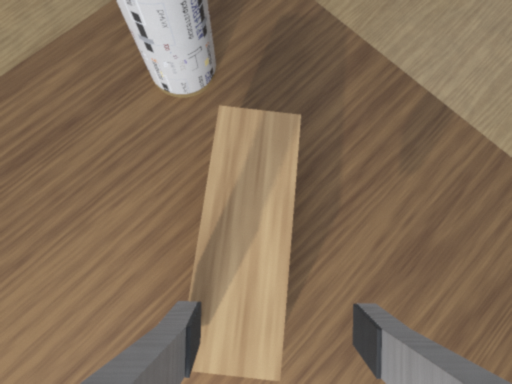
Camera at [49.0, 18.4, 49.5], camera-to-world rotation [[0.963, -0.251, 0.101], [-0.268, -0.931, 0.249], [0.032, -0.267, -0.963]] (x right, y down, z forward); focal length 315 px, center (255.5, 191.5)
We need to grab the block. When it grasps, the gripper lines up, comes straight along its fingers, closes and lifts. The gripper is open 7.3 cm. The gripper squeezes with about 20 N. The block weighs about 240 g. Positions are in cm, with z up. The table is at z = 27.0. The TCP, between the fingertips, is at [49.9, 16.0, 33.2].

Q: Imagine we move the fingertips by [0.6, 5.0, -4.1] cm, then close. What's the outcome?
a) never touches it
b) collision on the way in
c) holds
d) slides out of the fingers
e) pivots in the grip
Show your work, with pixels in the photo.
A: Open fingertips: [201, 231] and [314, 233]
Their height above the table: 2.1 cm
Way in: clear.
The fingers overlap it by 3.8 cm from their tips.
Width at the pads: 5.0 cm
Once gripped, the pads press on it head-on.
Weight: about 240 g
Center of mass: [246, 234]
The pads can hold that.
Answer: c
